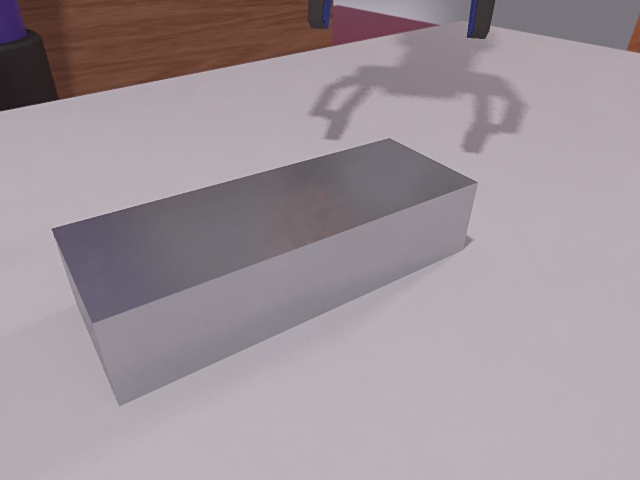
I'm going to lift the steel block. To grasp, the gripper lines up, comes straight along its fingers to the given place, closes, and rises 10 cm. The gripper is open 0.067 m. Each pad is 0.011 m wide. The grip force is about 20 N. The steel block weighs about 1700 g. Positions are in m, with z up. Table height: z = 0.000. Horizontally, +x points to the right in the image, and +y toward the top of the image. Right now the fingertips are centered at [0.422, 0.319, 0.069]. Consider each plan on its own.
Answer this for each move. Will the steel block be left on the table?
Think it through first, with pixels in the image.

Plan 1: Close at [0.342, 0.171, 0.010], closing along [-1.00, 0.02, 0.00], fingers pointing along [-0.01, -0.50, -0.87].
Open fingertips: [49, 340] and [278, 347]
Their height above the table: 0.010 m
Way in: a finger hits the steel block at [294, 249].
Answer: Yes.

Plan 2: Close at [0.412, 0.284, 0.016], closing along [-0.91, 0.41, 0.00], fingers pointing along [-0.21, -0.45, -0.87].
Open fingertips: [308, 150] and [441, 178]
Their height above the table: 0.016 m
Way in: clear.
The fingers overlap it by 0.003 m from their tips.
They only catch its edge, so the first finger pushes it aside.
Answer: Yes.
